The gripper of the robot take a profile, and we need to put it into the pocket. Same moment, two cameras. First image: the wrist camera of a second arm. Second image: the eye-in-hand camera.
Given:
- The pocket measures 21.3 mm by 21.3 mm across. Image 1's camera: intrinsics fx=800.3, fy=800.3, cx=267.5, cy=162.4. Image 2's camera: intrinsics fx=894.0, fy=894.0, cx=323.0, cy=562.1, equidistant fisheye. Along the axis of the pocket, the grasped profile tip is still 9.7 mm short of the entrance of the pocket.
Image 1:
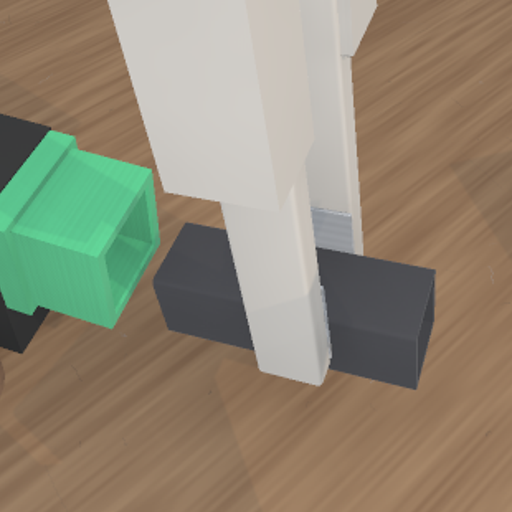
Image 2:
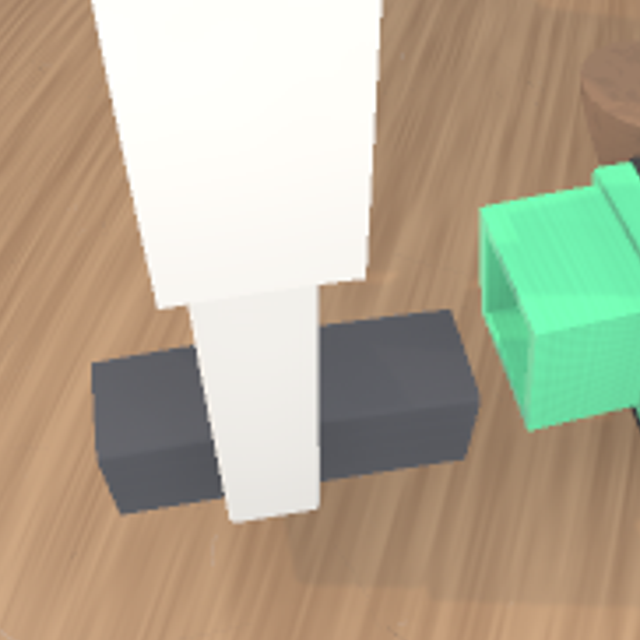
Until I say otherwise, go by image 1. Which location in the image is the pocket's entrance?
(132, 249)

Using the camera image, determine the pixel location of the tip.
(178, 276)

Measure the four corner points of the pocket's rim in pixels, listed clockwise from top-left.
(147, 188), (154, 244), (116, 310), (106, 255)

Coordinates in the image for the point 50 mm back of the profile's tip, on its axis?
(375, 319)

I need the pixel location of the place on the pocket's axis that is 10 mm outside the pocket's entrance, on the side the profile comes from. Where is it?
(170, 261)

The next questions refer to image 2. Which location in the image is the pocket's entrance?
(505, 321)

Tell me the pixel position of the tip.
(457, 385)

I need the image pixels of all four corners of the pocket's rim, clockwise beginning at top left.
(485, 234), (528, 331), (522, 406), (486, 313)

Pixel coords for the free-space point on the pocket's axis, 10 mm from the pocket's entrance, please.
(448, 334)

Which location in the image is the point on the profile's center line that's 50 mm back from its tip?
(170, 429)

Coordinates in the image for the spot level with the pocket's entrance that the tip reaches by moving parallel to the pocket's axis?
(510, 372)

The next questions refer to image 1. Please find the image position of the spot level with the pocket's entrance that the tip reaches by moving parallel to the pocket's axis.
(142, 265)

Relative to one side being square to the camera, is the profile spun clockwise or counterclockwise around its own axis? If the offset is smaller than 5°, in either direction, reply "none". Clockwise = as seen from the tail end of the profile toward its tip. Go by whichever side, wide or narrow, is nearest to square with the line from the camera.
clockwise

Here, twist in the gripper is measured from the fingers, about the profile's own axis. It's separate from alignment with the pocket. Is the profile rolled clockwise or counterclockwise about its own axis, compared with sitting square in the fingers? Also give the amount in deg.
0°

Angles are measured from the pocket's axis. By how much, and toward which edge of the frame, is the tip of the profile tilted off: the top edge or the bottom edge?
4° toward the bottom edge

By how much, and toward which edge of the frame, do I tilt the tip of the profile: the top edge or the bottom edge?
4° toward the top edge

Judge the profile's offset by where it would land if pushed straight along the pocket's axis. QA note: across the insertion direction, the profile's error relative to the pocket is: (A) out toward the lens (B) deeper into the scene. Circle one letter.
B

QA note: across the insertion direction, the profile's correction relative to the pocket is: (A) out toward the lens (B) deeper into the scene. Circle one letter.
A

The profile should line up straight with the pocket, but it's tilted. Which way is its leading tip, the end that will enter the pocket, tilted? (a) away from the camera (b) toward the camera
a

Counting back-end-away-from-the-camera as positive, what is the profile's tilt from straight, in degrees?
-8 degrees

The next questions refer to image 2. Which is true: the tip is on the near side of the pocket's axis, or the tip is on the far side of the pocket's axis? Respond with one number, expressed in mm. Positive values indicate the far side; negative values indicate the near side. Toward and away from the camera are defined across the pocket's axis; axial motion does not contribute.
6.7

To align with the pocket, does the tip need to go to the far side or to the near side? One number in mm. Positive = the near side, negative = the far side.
6.7

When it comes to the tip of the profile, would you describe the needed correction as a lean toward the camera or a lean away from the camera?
Toward

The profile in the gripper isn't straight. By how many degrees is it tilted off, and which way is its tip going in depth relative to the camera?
7°, tip away from the camera
